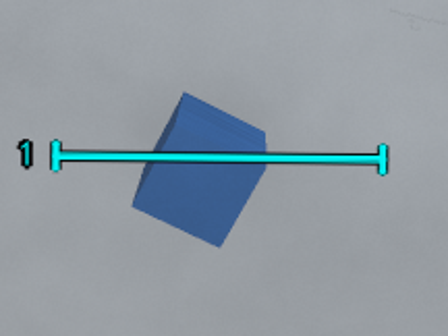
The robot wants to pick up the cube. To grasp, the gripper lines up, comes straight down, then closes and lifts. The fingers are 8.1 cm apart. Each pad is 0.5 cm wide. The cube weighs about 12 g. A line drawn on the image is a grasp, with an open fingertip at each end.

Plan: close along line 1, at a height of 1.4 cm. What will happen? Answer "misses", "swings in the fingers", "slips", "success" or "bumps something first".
success
